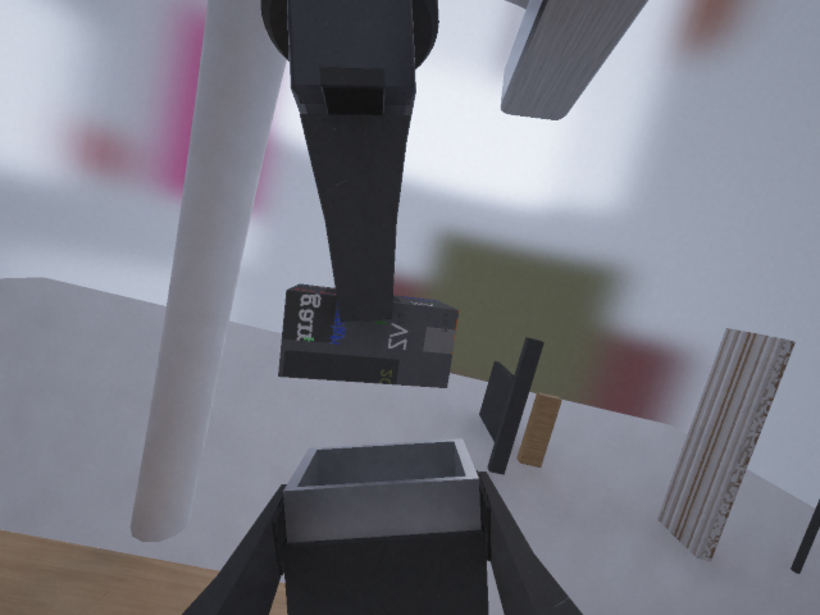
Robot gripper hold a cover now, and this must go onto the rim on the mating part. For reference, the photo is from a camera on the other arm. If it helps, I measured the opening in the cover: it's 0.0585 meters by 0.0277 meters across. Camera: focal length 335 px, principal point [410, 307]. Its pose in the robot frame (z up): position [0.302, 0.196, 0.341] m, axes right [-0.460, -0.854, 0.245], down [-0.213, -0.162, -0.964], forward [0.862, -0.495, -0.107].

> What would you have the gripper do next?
Tilt the cover's tail end 10° left and 5° away from the camera, pivoting on its leading end. Twist it 9° clockwise, as seen from its tail end. Shift the cover 5 mm right and 31 mm towards the camera. Then push it straight on.
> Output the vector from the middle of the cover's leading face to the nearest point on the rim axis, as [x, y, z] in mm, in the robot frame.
[-30.2, 6.9, 4.4]
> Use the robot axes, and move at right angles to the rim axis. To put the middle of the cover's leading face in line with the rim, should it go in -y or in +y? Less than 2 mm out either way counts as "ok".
+y
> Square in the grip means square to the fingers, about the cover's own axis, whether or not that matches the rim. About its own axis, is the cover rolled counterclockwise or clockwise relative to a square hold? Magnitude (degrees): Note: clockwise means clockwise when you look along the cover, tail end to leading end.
counterclockwise, 5°
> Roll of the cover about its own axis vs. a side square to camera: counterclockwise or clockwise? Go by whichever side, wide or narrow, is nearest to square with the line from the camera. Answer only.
counterclockwise
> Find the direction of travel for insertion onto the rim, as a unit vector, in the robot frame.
[-0.19, -0.23, -0.95]
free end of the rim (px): [384, 461]
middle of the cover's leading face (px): [364, 369]
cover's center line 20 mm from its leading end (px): [370, 322]
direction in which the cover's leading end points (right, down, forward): [-0.14, 0.98, 0.11]
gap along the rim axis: 24 mm
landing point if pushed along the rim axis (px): [368, 426]
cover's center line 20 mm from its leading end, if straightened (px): [361, 322]
